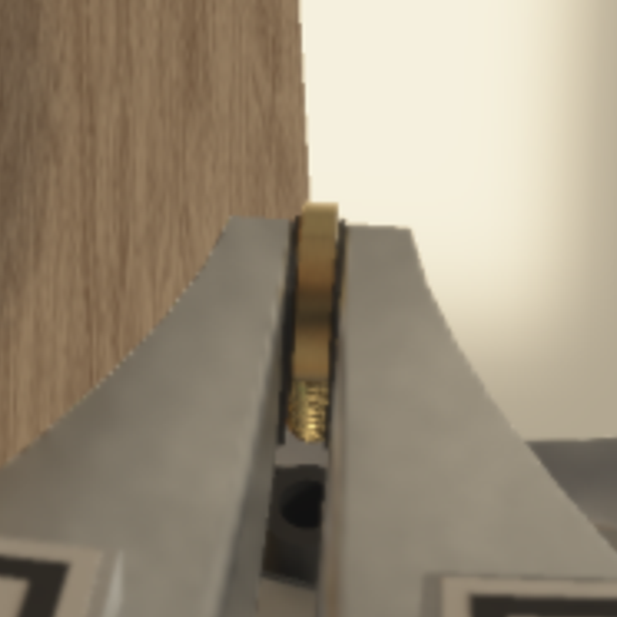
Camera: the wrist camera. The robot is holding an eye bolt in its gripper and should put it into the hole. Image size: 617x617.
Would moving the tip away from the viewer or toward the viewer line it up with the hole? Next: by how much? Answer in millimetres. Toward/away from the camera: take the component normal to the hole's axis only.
4 mm toward
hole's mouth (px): (307, 504)
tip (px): (312, 422)
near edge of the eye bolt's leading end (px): (311, 444)
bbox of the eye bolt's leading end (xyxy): [286, 401, 338, 443]
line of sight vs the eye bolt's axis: 31°
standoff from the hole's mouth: 12 mm
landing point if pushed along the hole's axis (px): (309, 475)
